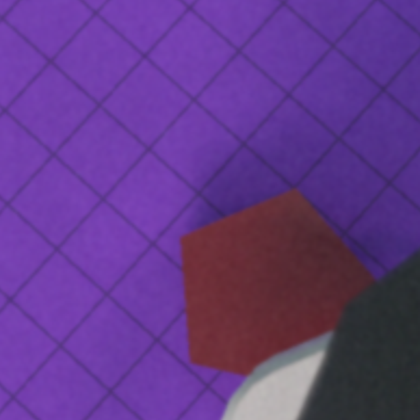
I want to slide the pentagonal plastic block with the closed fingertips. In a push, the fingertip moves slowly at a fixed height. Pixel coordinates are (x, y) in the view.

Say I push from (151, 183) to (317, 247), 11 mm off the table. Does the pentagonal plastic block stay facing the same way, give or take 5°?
No.
